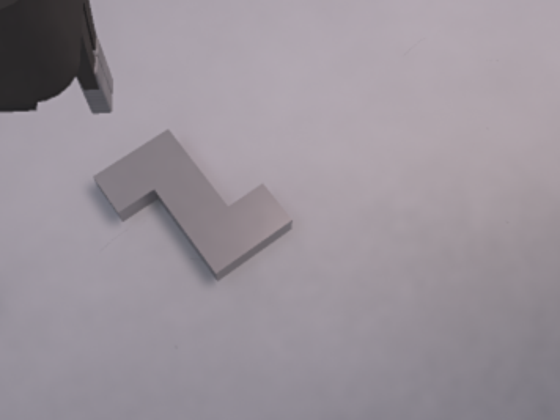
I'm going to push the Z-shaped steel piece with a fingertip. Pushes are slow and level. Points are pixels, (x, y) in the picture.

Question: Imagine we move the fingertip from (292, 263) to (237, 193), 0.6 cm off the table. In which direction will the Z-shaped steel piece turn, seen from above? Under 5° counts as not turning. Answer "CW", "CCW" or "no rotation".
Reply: CCW
